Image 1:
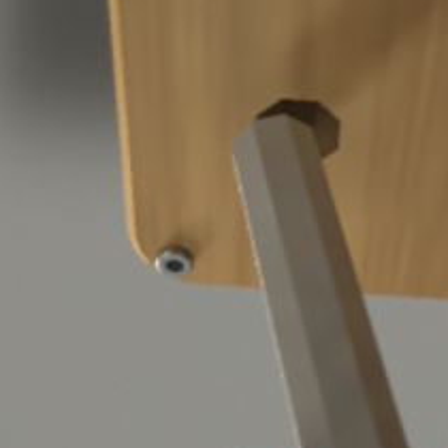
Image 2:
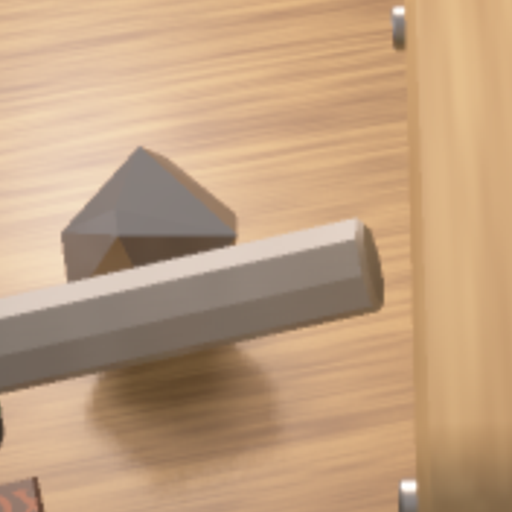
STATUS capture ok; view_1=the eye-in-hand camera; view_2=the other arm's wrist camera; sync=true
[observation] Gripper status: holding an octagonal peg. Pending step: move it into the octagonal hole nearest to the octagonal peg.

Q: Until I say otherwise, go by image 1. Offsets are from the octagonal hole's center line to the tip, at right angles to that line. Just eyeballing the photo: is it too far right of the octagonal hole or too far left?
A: It's too far left.
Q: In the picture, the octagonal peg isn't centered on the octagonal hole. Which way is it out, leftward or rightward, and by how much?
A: Leftward, 3 mm
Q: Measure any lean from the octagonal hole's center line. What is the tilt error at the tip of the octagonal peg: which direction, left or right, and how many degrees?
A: Left, 13°
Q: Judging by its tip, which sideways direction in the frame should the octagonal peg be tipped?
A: Right
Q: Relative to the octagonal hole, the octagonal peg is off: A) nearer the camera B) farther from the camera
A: A
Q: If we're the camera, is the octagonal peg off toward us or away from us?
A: toward us
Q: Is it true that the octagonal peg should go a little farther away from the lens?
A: Yes
